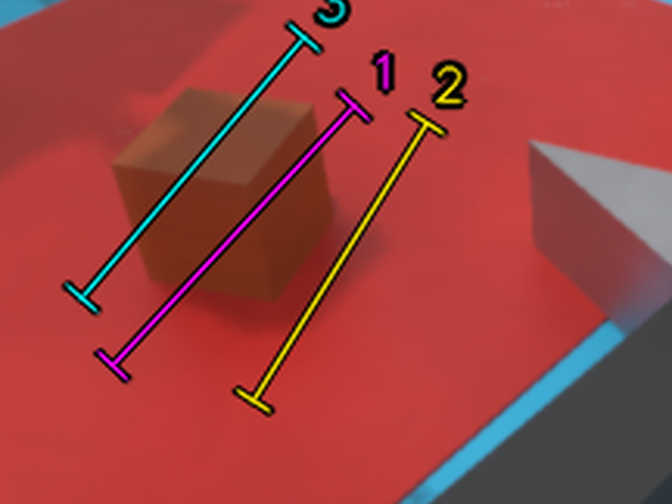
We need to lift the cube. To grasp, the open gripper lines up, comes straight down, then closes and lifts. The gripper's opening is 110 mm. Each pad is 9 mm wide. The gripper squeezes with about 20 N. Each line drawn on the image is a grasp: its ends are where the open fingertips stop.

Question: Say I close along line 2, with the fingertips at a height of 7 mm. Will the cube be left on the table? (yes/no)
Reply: yes
